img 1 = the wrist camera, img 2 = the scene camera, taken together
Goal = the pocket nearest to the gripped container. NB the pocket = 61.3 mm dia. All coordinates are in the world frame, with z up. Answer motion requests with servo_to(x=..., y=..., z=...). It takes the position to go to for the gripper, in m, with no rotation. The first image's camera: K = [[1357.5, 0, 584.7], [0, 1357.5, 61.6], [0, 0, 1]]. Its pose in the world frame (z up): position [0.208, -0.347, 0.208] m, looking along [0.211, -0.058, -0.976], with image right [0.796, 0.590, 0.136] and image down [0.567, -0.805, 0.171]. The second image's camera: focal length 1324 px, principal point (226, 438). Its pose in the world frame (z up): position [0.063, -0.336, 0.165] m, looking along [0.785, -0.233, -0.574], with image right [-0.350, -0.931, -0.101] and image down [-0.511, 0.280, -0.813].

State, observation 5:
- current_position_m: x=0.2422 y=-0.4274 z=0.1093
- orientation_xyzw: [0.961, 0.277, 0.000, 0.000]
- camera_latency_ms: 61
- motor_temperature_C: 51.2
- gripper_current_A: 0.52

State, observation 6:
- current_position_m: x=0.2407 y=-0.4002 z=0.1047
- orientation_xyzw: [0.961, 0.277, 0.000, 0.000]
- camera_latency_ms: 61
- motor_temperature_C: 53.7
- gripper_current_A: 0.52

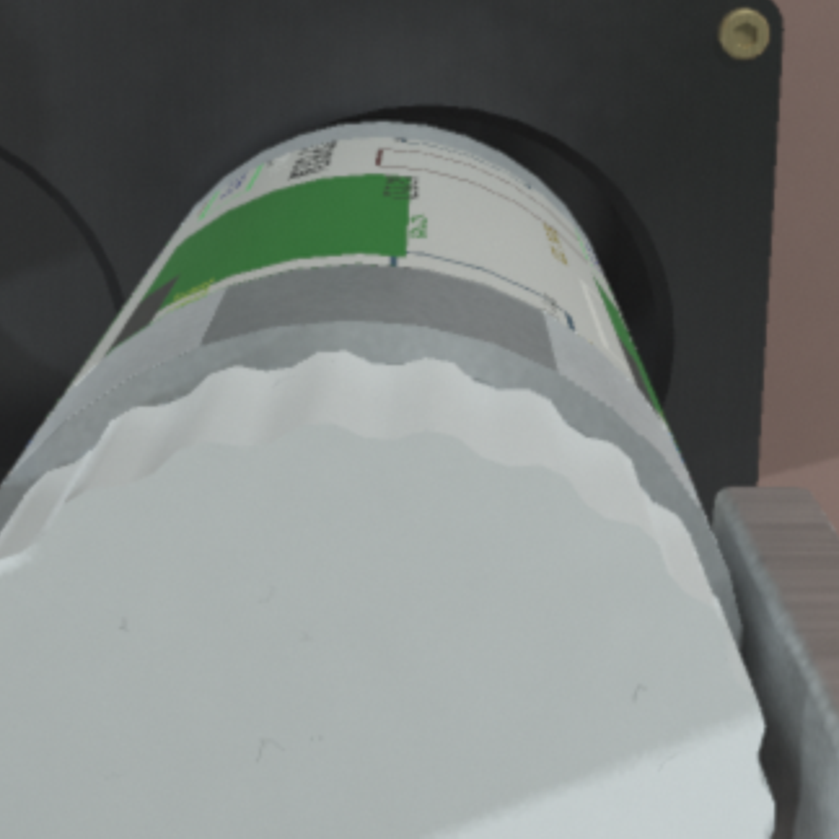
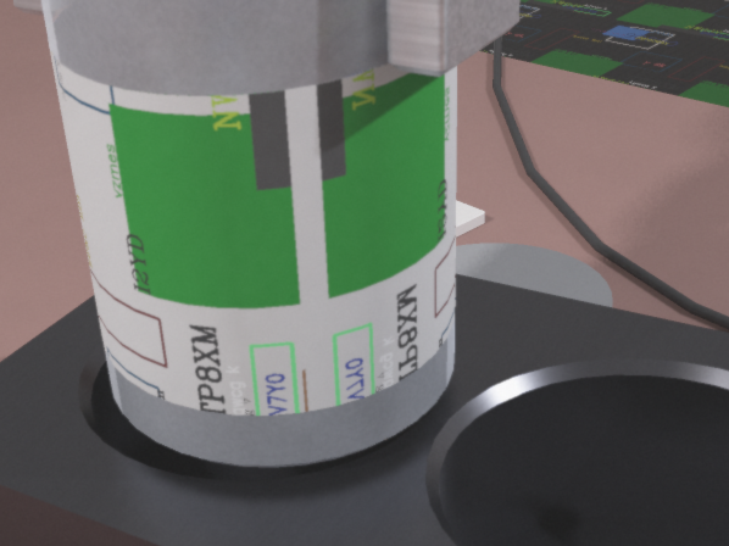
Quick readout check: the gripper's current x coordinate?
0.2407 m
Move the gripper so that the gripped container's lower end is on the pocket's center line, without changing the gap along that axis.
servo_to(x=0.2464, y=-0.3986, z=0.1047)
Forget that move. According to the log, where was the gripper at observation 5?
x=0.2422 y=-0.4274 z=0.1093
